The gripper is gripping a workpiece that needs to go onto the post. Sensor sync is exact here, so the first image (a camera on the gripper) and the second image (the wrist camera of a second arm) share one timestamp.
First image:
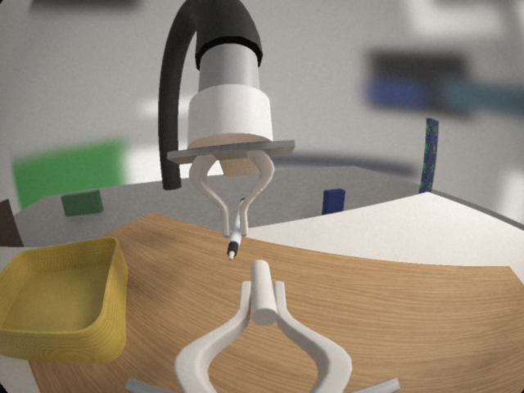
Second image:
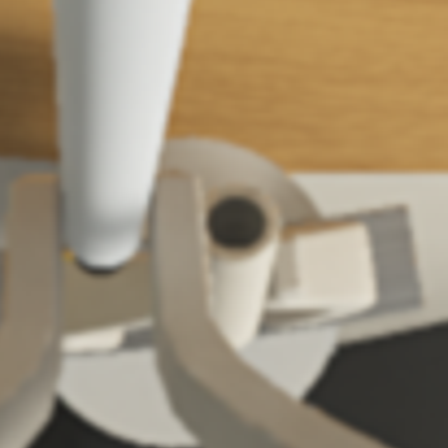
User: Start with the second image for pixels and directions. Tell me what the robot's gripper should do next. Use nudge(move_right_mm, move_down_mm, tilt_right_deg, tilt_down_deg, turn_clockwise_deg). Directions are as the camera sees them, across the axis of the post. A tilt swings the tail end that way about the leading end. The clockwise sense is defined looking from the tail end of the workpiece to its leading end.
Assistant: nudge(-17.8, 5.7, -4, -8, 0)
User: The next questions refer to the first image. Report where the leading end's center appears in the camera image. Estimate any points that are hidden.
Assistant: [259, 267]
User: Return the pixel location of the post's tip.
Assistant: [230, 259]
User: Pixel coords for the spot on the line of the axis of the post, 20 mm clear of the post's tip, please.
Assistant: [225, 280]
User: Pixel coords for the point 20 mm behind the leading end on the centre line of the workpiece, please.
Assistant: [261, 286]
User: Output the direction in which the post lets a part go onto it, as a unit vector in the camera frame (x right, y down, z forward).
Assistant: [-0.01, -0.30, 0.95]
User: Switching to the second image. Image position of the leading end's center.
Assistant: [236, 222]
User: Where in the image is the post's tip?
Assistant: [99, 262]
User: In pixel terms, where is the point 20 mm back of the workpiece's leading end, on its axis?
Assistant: [229, 272]
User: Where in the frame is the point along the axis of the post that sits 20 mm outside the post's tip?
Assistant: [97, 292]
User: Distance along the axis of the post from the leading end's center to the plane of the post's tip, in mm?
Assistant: 2.6 mm
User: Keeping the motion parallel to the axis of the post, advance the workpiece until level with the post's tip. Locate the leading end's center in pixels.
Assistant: [238, 217]
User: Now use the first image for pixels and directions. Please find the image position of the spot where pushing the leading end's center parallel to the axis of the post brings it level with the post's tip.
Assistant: [259, 265]
